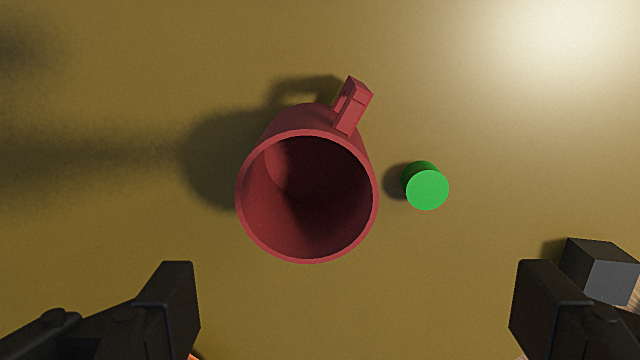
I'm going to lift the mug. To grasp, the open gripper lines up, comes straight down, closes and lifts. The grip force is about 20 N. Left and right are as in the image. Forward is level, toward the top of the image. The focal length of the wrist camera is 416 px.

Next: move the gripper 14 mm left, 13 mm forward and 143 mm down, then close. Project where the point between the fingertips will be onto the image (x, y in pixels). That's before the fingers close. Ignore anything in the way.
(315, 135)

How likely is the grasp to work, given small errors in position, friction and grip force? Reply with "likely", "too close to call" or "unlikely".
likely

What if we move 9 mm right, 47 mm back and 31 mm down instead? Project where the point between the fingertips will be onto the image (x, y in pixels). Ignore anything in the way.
(368, 353)

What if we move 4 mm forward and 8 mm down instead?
(352, 266)

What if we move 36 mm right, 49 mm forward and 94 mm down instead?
(422, 80)
